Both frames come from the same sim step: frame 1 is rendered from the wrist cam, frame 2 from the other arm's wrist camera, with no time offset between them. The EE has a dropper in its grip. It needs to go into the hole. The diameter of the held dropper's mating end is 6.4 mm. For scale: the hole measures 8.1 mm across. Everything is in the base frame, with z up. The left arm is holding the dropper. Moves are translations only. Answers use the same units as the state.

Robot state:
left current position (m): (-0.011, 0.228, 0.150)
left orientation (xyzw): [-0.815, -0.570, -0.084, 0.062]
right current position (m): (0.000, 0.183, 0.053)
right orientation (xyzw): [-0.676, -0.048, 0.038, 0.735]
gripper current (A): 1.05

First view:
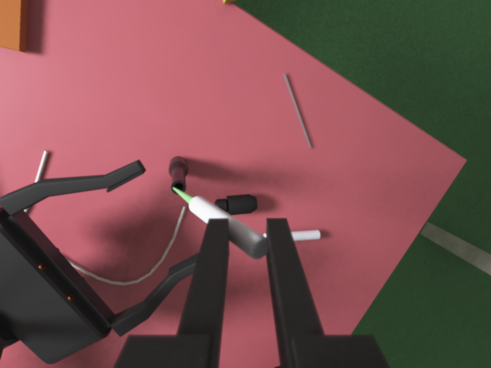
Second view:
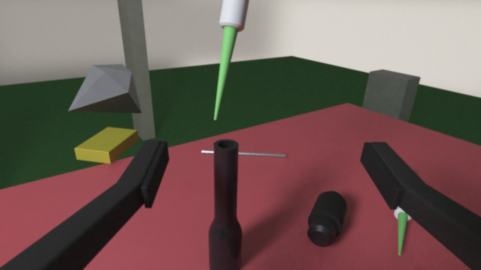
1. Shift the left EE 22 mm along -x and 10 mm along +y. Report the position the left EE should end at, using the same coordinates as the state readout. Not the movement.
(-0.033, 0.238, 0.150)
